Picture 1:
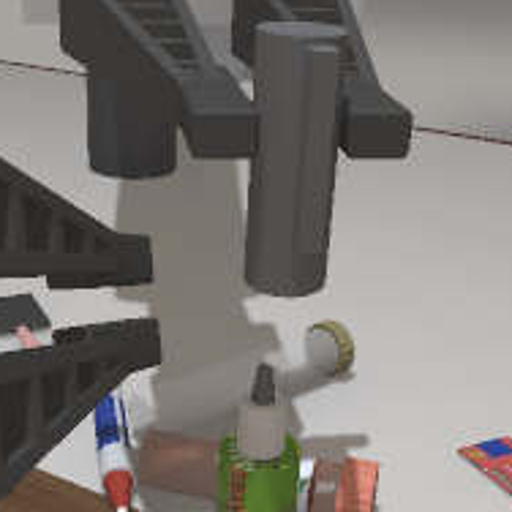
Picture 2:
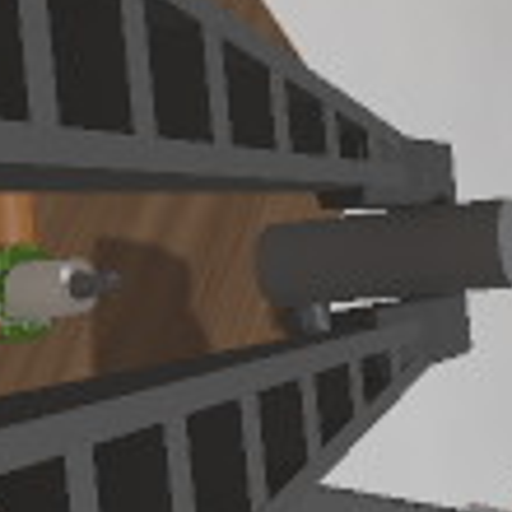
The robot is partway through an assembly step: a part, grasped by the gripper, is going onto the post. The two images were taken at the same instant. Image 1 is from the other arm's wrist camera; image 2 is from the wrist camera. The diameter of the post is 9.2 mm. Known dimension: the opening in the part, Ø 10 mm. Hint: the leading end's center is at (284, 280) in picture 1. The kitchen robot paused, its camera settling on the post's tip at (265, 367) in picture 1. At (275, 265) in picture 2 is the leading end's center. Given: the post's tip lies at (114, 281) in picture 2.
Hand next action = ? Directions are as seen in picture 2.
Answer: Tilt the part's rear end 2.5° nearer to the camera, pivoting on its leading end. Shift the part 11 mm nearer to the camera. Then slide it straight on.
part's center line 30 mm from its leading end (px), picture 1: (298, 95)
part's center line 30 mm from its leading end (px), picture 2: (454, 248)
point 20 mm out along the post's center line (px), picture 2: (225, 269)
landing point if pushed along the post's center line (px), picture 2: (161, 278)
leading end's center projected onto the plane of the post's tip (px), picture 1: (276, 396)
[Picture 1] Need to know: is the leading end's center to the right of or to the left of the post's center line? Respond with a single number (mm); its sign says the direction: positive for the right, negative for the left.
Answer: 2
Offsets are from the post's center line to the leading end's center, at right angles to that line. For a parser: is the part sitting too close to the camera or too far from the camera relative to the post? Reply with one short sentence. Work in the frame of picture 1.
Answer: It is too close to the camera.
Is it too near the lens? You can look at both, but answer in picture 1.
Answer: Yes
